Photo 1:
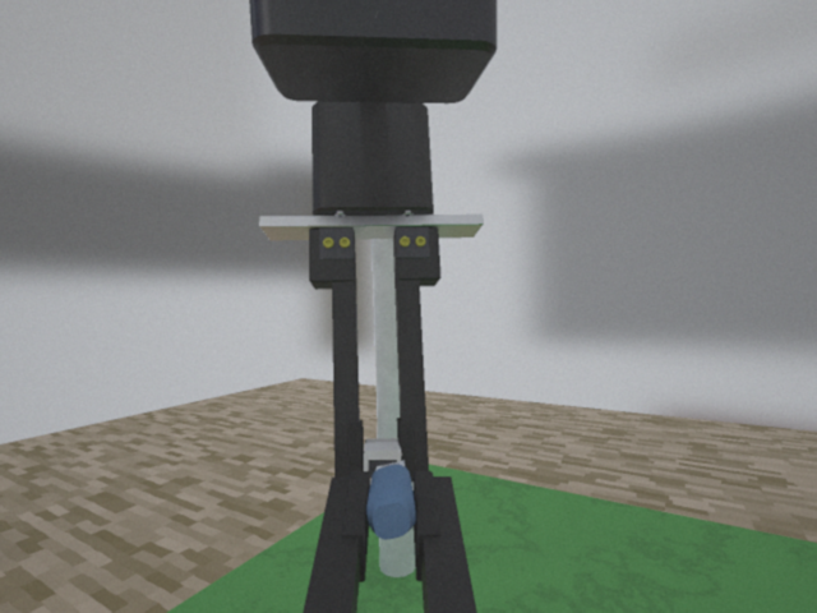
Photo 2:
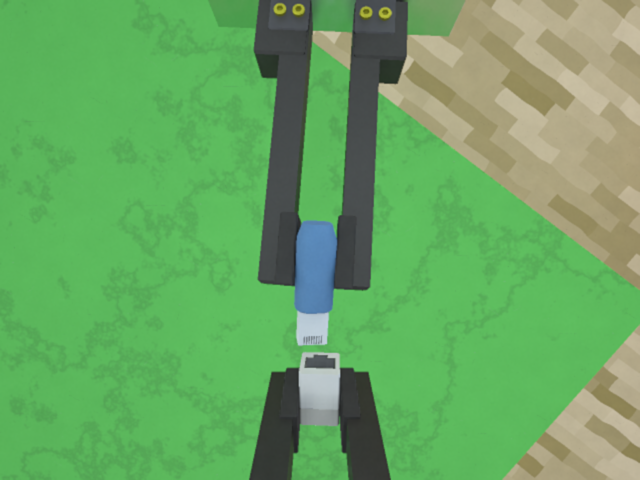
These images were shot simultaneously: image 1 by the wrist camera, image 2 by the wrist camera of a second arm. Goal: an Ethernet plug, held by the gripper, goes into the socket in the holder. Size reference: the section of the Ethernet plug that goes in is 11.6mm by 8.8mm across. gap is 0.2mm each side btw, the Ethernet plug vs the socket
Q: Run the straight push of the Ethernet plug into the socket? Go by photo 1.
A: Not yet. Tilt the Ethernet plug's rear end 3° right, pivoting on its tip. Turn it 13° clockwise, as seen from its rear end. Move the Ethernet plug 3.8 mm left and 1.6 mm to the far side. Then guide it straight in.
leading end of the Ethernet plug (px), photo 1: (391, 471)
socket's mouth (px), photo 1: (382, 468)
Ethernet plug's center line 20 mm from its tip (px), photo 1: (391, 487)
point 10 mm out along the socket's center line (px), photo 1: (383, 475)
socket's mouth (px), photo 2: (320, 362)
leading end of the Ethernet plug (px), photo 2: (311, 340)
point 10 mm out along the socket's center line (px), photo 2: (320, 341)
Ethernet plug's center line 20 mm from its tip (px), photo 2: (313, 295)
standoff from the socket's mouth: 11.3 mm
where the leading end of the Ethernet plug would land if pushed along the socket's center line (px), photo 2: (311, 365)
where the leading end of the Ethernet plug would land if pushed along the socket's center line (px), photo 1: (390, 463)
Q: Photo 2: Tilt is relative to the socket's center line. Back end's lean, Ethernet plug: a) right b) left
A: a
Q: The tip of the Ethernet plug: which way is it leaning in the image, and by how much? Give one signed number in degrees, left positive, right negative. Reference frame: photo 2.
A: 3°
